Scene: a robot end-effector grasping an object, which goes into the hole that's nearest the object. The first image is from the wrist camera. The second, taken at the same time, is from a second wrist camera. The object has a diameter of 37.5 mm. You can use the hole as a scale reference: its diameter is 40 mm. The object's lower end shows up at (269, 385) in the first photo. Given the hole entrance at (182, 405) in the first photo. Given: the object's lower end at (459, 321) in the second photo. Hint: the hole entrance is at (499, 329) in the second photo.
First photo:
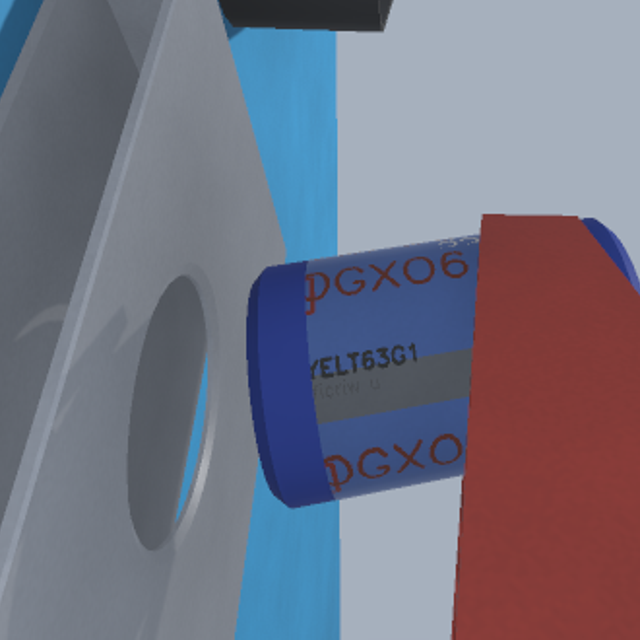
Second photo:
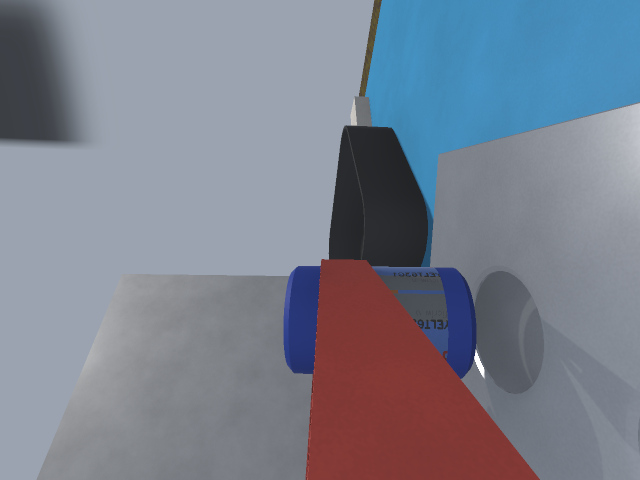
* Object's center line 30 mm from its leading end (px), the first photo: (453, 353)
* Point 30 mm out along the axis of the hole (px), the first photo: (378, 404)
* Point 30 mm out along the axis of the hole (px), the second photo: (413, 329)
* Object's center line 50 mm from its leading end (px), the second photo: (315, 318)
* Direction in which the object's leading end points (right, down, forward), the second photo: [1.00, 0.00, -0.09]
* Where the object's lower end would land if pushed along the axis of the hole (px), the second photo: (493, 321)
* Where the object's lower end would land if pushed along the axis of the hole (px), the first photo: (189, 385)

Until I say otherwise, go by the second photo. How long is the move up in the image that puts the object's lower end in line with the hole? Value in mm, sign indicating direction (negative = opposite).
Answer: -3

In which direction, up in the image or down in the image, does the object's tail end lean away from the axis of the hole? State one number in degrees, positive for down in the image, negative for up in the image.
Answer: -1

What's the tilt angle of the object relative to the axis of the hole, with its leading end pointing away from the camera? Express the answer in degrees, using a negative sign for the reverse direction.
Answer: -10

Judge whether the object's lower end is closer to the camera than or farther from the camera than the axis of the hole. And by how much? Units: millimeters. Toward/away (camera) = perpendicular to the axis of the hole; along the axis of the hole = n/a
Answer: Farther, 3 mm

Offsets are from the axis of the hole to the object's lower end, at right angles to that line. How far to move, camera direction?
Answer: 3 mm toward the camera.

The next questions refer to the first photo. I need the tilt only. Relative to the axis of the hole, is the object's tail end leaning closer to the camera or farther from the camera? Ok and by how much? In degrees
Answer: Farther, 1 degree

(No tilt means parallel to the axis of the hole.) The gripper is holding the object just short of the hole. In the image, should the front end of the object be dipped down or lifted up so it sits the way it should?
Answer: up

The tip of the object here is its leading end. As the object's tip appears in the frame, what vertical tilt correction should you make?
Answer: Tip tilted up
